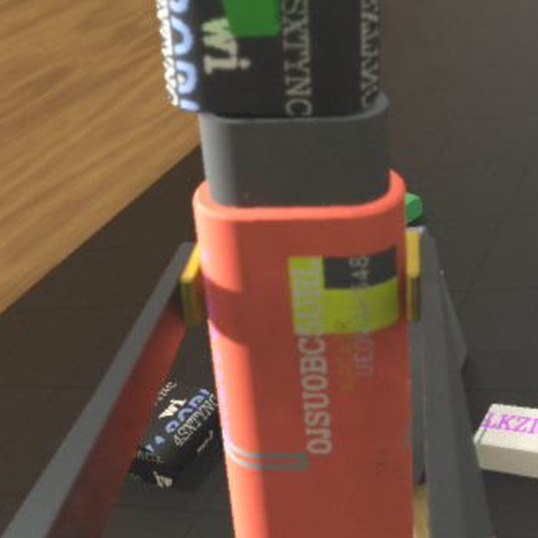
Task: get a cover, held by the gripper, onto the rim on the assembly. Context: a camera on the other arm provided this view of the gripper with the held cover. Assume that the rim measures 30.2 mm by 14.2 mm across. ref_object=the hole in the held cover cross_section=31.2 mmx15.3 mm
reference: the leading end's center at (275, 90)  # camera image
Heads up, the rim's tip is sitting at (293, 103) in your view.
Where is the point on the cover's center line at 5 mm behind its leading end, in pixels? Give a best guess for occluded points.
(273, 62)
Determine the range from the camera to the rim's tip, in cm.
14.4 cm
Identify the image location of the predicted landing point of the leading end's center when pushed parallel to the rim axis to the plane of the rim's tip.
(276, 98)
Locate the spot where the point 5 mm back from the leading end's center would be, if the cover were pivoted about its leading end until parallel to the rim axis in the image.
(273, 61)
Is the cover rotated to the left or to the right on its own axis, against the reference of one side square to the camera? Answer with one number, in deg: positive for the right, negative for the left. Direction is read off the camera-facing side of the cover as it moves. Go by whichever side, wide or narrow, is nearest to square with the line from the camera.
-8.6
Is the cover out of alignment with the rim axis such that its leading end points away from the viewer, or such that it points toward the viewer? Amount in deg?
Away, 4.3°
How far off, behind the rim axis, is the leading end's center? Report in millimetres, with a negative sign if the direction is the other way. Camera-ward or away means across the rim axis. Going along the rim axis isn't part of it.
2.9
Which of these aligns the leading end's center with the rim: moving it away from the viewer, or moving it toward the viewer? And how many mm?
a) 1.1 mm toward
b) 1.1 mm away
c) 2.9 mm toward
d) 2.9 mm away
c
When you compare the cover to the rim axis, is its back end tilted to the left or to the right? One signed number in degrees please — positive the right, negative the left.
1.5
